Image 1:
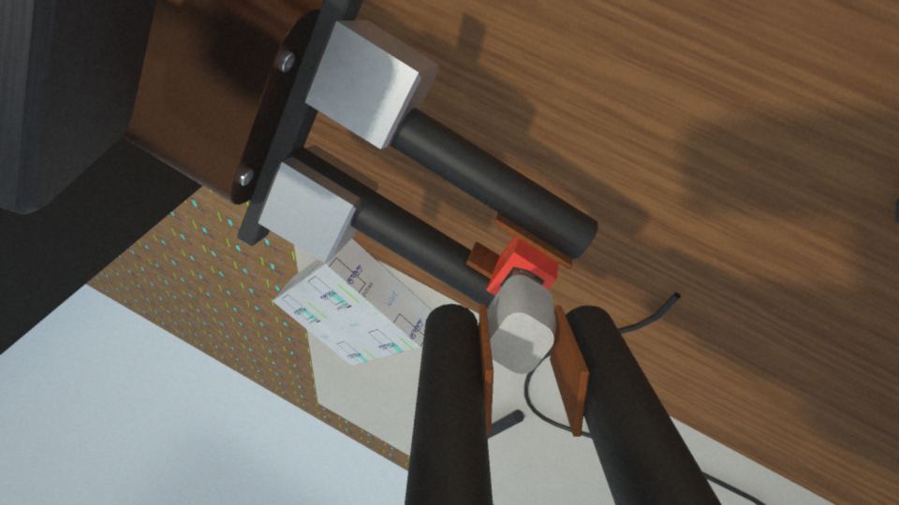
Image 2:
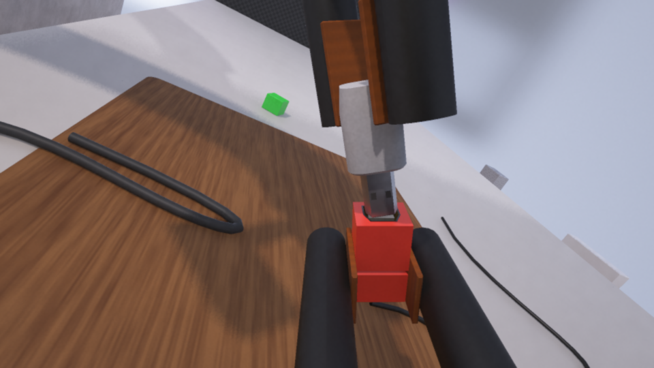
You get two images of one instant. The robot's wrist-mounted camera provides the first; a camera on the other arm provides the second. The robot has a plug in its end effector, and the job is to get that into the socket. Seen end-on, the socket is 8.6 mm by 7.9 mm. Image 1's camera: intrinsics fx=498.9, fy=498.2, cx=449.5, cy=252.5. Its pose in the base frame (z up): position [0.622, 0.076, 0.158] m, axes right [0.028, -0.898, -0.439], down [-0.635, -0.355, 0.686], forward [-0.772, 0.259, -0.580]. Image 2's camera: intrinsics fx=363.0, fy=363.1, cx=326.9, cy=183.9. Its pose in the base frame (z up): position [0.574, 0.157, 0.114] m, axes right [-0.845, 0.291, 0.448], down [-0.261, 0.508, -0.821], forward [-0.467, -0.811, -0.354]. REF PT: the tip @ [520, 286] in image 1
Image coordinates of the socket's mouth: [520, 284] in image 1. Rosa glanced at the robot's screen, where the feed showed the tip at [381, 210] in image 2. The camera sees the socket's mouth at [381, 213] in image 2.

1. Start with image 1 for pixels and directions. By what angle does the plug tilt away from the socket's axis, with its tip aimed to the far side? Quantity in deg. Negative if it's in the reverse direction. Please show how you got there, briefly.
If it were straight, the plug would be seen about 28° from end-on
It's seen about 21° from end-on
Its tail end leans 28 - 21 = 7° to the near side, so its tip points to the far side
So: 7
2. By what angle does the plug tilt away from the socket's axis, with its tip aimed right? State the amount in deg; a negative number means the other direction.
-5
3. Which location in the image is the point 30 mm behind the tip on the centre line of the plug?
[520, 340]
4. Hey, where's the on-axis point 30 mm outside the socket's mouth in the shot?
[502, 351]
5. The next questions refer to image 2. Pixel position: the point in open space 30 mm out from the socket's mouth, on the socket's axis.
[389, 93]
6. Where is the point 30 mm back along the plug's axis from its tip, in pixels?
[367, 90]
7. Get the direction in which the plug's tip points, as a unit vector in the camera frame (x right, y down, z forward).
[0.16, 0.92, 0.35]
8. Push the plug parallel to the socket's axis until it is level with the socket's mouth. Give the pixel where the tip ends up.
[381, 213]
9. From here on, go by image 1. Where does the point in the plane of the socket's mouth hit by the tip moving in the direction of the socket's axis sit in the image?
[520, 284]
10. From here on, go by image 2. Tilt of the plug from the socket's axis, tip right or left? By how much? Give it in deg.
Right, 10°
